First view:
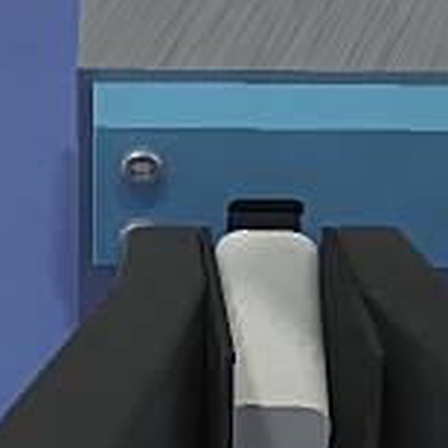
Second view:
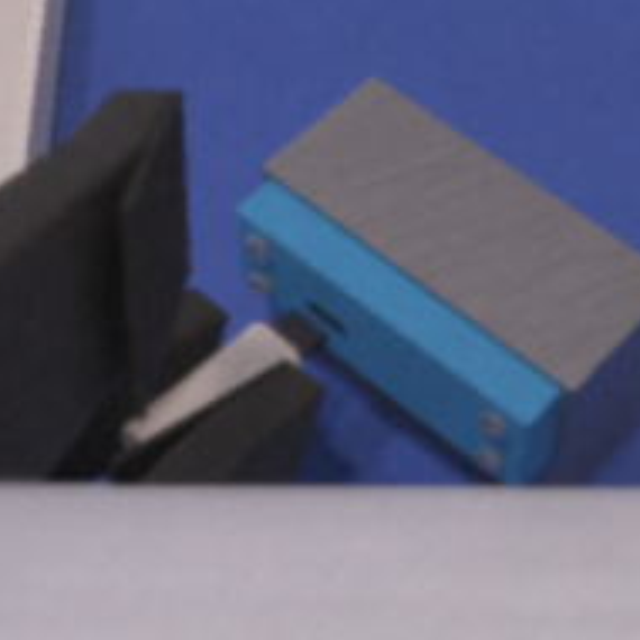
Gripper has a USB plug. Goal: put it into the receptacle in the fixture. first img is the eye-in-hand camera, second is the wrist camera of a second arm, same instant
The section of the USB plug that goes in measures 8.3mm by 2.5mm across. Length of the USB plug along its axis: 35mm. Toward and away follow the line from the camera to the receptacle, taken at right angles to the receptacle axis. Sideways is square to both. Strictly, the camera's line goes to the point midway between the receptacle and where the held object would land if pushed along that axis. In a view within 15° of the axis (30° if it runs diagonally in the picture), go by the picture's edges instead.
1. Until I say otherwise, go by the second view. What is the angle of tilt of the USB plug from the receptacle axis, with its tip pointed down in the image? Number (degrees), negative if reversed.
3

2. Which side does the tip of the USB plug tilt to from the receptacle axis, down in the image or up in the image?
Down
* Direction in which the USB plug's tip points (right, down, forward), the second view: [0.68, -0.53, 0.50]
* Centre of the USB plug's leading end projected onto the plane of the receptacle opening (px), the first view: (261, 201)
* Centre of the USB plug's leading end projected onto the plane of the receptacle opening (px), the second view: (324, 312)
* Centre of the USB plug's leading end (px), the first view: (263, 219)
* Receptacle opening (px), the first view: (266, 209)
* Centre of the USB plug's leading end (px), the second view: (310, 325)
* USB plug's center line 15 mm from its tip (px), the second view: (242, 380)

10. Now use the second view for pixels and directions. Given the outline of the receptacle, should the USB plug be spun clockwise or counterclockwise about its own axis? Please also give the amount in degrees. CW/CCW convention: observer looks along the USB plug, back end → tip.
0°
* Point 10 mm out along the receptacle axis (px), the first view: (271, 267)

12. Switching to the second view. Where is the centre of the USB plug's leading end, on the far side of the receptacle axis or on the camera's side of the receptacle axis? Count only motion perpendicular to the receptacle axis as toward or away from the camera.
Camera's side

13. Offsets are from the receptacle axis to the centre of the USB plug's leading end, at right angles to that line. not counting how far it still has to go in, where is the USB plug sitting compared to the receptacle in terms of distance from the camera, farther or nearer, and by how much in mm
nearer, 0.8 mm
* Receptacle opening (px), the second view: (326, 318)
